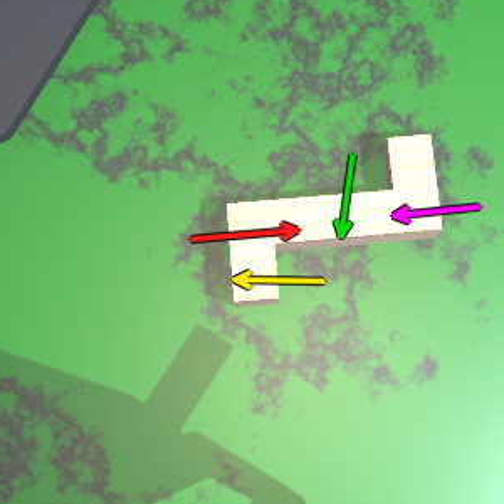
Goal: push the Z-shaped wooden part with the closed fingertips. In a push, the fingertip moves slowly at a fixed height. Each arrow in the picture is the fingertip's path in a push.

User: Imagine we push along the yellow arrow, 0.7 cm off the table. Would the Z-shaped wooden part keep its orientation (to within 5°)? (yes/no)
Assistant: no
